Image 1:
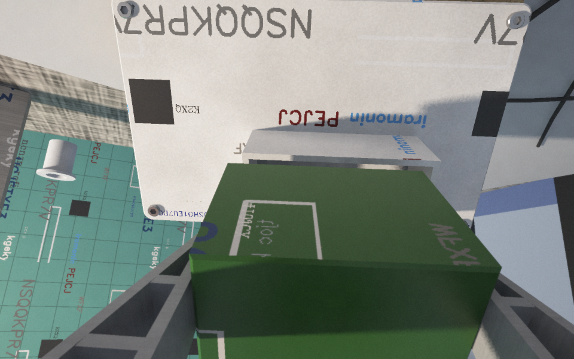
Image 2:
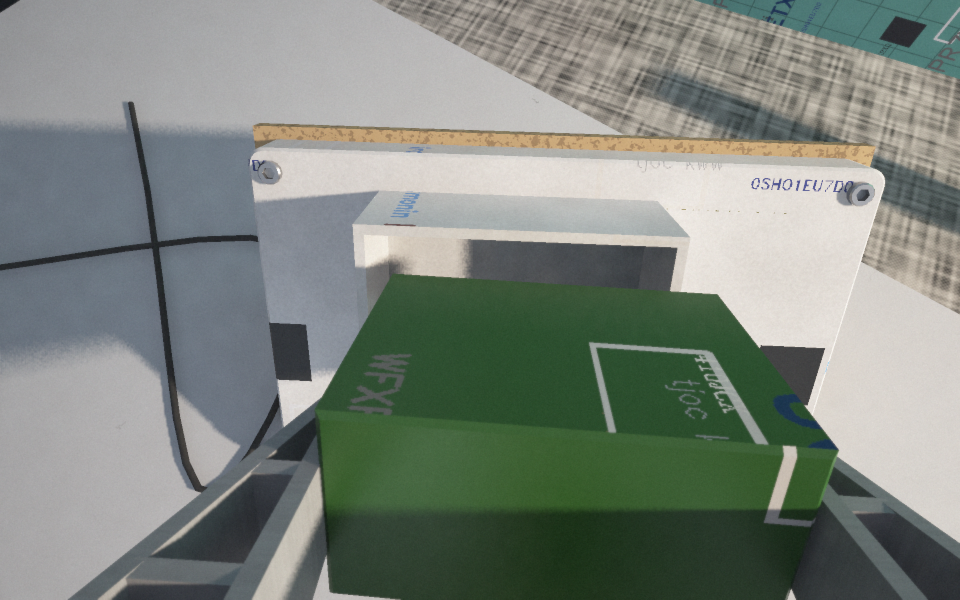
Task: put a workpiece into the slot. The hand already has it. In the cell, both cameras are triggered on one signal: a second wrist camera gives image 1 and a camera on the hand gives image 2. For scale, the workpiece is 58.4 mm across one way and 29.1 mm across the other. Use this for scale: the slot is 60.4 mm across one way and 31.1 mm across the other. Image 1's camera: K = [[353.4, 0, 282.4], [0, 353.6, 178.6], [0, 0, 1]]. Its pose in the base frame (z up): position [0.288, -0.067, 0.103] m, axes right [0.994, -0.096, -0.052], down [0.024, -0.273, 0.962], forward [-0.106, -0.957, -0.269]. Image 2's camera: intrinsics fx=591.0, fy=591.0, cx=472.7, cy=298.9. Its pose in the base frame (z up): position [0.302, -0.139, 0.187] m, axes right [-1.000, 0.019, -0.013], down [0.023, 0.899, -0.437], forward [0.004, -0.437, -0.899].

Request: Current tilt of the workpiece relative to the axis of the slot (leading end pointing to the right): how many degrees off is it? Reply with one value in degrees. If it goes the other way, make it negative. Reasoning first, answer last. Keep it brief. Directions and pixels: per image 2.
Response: Leading end at [545, 352]
30 mm back along its center line: [552, 451]
If it were straight, that would be at [558, 454]
The difference has a component of 5.4 px to the left
At about 6.94 px/mm, that's 5.4 / 6.94 = 0.8 mm
Its back end leans asin(0.8 / 30) = 2° that way, so its leading end points to the right
Final answer: 2
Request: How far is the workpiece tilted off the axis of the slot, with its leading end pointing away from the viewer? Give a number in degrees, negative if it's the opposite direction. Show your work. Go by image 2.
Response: If it were straight, the workpiece would be seen about 30° from end-on
It's seen about 28° from end-on
Its back end leans 30 - 28 = 2° toward the viewer, so its leading end points away from the viewer
Final answer: 2
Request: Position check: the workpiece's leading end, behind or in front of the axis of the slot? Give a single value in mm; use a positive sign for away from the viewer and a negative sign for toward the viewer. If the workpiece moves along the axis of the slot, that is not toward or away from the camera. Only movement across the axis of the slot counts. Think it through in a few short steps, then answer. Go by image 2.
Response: Image 2: leading end at [545, 352], slot at [514, 313]
Image 1: leading end at [320, 207], slot at [335, 204]
Let g be the gap along the axis, d the offset away from image 2's camera, and s the offset to the right in image 2
s ≈ 5.4 mm
In image 2 it looks 7.6 mm out along the axis: 0.43 g + 0.9 d - 0.05 s = 7.6
In image 1 it looks 0.2 mm out along the axis: 0.48 g - 0.87 d - 0.1 s = 0.2
Solving: g = 9.3 mm, d = 4.3 mm
Final answer: 4.3
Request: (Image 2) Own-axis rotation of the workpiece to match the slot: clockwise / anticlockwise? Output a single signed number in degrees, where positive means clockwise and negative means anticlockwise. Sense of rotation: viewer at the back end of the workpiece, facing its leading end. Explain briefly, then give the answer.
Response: Across its leading end, its midline runs from [398, 342] to [696, 363]
Matched to the slot, that would run from [398, 343] to [696, 361]
So it's rolled about 1° clockwise
Final answer: -1
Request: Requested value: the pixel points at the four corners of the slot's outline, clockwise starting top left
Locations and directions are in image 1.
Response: [248, 159], [433, 166], [416, 246], [249, 238]
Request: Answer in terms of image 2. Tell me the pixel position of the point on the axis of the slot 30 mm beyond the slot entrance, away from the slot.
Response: [517, 396]
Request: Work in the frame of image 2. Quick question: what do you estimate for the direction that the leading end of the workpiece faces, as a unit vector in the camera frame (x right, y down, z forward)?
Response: [0.08, -0.39, 0.92]
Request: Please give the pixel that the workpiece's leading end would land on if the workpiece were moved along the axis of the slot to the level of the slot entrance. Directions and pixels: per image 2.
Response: [542, 330]
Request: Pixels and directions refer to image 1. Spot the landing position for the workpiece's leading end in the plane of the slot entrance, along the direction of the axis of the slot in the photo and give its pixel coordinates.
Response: [319, 194]
